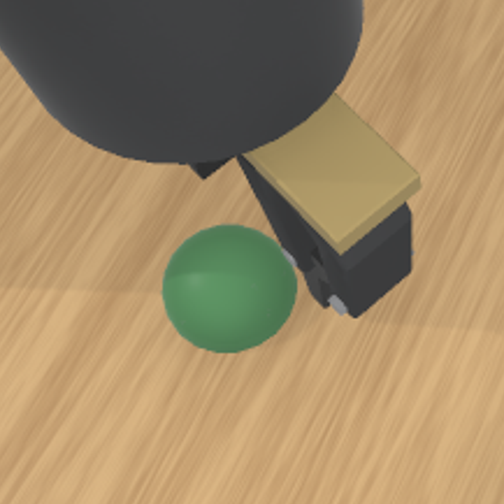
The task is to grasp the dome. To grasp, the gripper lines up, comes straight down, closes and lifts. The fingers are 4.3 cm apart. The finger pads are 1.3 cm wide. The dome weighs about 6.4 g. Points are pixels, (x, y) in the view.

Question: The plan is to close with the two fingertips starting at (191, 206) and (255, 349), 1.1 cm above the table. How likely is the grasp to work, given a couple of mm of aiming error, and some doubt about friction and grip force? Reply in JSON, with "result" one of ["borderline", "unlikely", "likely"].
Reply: {"result": "borderline"}
